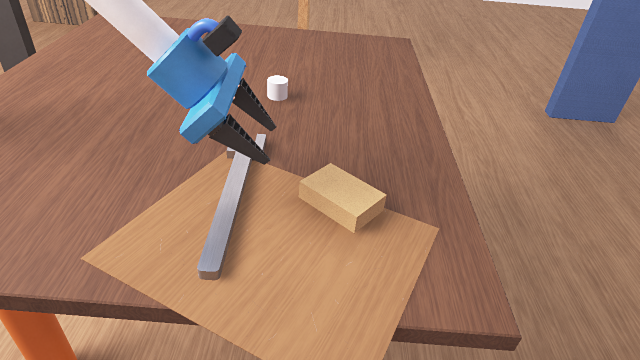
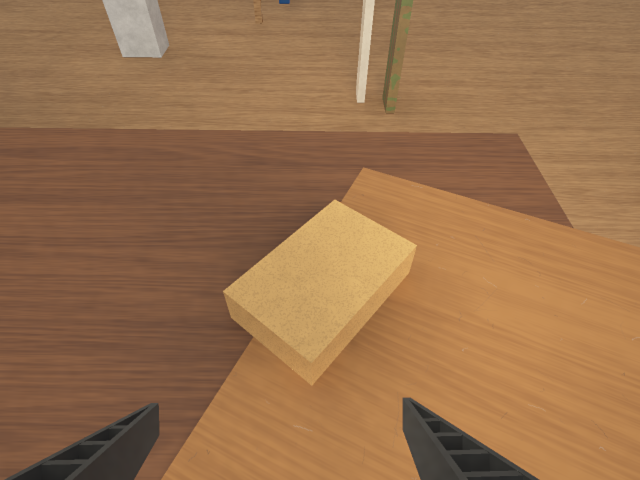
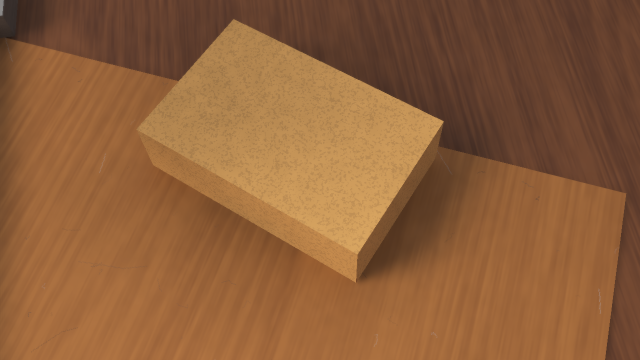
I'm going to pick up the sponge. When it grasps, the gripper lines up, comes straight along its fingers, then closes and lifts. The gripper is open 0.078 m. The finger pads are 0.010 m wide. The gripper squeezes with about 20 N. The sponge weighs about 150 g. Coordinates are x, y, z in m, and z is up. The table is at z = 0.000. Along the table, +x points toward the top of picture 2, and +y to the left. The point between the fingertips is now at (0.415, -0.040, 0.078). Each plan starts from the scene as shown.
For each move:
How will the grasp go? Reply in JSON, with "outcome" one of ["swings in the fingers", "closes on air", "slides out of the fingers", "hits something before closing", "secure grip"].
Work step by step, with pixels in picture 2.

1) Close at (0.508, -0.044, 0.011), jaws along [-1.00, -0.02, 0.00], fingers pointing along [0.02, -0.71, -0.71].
Open fingertips: (304, 245) and (303, 353)
Their height above the table: 0.011 m
Way in: a finger hits the sponge at (281, 338).
Answer: {"outcome": "hits something before closing"}

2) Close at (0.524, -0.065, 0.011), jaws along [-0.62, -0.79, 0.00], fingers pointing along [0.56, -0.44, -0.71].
Open fingertips: (291, 243) and (390, 304)
Their height above the table: 0.011 m
Way in: clear.
The fingers overlap it by 0.030 m from their tips.
Width at the pads: 0.065 m
Once gripped, the pads press on it head-on.
Weight: about 150 g
Center of mass: (324, 281)
The pads can hold that.
Answer: {"outcome": "secure grip"}
